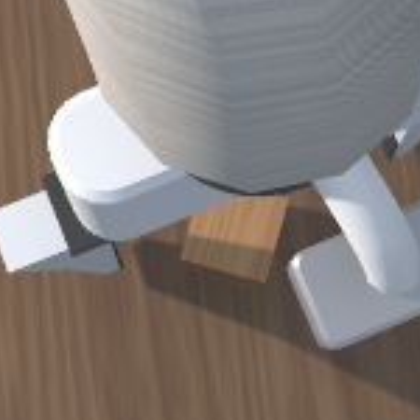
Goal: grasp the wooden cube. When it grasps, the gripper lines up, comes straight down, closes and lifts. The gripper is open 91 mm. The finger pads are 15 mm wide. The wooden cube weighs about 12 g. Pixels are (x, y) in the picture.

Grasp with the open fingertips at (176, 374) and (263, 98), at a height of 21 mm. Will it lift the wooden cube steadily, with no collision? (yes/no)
yes
